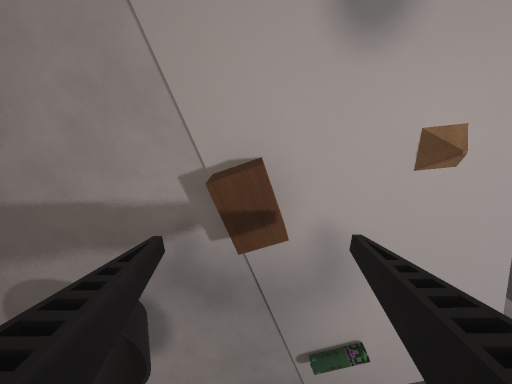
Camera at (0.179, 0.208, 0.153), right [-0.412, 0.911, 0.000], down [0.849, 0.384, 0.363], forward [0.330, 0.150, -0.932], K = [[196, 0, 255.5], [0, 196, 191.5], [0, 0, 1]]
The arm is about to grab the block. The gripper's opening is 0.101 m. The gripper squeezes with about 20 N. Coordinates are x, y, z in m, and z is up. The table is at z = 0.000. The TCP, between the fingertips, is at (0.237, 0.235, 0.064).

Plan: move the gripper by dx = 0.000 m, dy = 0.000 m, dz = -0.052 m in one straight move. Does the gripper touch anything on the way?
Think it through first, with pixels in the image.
Path of the gripper's tip: (257, 243) to (256, 203)
Height above the table: 0.064 m to 0.013 m
Nothing is in the way.
Answer: No.

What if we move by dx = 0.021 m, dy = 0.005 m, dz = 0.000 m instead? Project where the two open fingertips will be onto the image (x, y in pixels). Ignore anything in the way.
(163, 274) and (337, 273)

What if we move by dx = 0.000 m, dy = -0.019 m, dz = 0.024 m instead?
(92, 263) and (338, 261)

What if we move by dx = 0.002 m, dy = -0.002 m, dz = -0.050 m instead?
(188, 206) and (318, 205)

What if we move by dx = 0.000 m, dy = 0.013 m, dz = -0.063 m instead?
(210, 204) and (330, 202)

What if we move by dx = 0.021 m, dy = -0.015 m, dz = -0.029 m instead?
(153, 233) and (297, 232)

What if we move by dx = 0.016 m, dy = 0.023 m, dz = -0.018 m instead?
(203, 257) and (353, 256)

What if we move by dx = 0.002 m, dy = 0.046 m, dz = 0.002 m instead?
(240, 277) and (418, 276)

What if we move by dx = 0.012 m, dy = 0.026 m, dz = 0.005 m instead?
(199, 281) and (382, 280)
